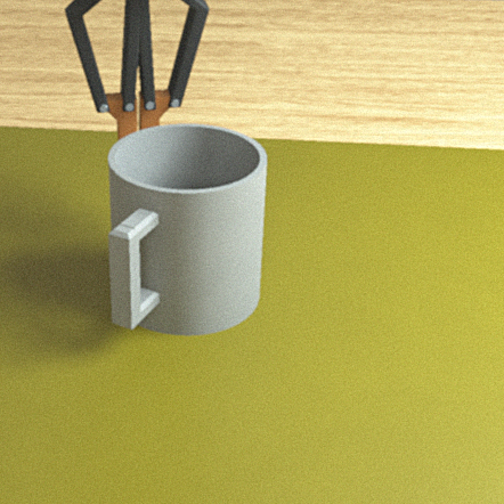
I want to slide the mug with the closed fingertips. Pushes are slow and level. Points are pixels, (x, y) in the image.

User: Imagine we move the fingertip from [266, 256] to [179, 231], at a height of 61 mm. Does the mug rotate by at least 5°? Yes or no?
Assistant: Yes
